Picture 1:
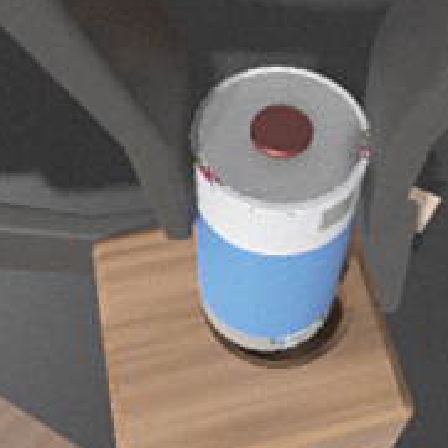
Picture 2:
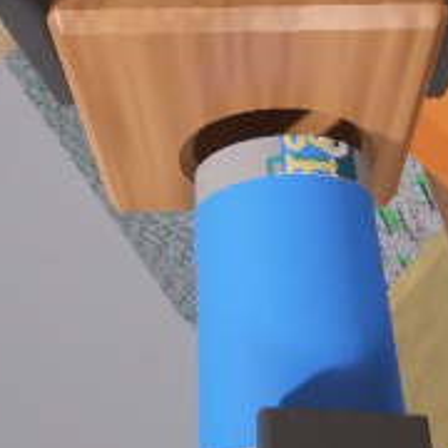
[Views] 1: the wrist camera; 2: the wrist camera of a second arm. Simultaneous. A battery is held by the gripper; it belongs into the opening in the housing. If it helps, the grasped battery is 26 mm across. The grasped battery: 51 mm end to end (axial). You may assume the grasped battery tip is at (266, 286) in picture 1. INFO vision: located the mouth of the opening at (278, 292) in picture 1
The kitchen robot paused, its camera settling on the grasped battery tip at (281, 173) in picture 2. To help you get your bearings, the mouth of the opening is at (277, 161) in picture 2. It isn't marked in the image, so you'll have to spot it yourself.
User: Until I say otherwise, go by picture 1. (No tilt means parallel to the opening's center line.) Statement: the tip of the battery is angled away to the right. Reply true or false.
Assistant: false

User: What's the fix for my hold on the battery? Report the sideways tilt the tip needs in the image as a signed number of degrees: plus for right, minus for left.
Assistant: 2°

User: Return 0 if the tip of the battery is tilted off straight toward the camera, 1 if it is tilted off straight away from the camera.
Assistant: 0

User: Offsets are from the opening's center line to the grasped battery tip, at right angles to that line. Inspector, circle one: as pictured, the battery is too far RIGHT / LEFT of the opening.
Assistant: Left

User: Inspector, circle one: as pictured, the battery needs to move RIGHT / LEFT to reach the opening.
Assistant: Right

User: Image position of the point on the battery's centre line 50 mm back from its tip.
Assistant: (281, 133)

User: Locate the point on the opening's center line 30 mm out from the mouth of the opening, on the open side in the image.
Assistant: (281, 222)

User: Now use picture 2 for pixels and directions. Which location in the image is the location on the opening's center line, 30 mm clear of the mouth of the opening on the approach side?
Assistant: (286, 364)

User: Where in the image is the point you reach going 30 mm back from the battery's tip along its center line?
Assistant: (298, 389)

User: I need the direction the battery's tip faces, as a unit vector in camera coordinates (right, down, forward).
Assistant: [-0.06, -0.81, 0.58]

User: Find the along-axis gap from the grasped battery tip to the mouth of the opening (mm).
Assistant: 3.4 mm

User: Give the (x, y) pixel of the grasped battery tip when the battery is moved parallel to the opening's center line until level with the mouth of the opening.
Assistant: (280, 153)

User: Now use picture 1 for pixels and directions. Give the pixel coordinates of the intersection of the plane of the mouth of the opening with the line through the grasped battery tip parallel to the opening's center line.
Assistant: (266, 293)
